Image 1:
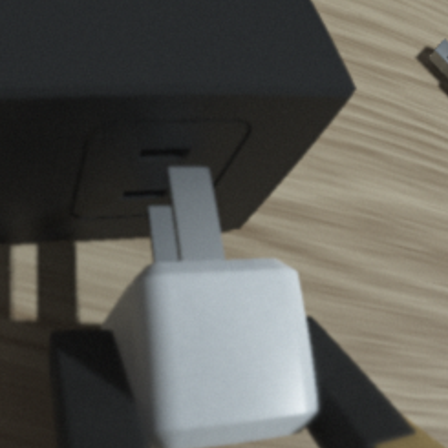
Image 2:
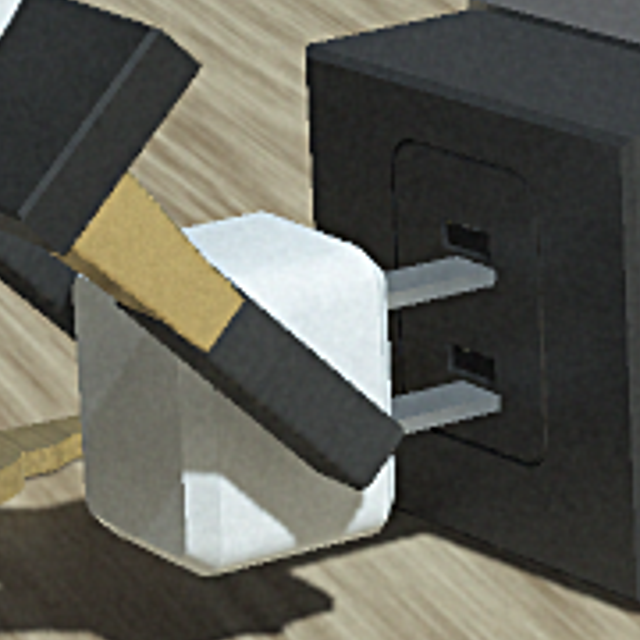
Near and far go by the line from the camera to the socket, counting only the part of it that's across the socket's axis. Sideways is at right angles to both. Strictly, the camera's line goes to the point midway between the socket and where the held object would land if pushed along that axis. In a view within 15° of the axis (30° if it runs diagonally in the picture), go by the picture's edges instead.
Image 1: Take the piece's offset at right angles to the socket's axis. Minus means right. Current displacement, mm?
-3.0 mm

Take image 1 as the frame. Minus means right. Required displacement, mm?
3.0 mm

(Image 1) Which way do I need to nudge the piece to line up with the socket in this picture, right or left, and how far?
Left, 3.0 mm

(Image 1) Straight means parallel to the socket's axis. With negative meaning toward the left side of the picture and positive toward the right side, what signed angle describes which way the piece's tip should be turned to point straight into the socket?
-3°

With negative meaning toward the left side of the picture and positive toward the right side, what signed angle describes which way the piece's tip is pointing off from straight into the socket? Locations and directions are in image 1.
+3°

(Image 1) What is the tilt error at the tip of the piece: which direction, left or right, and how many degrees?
Right, 3°

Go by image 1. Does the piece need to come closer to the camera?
Yes.
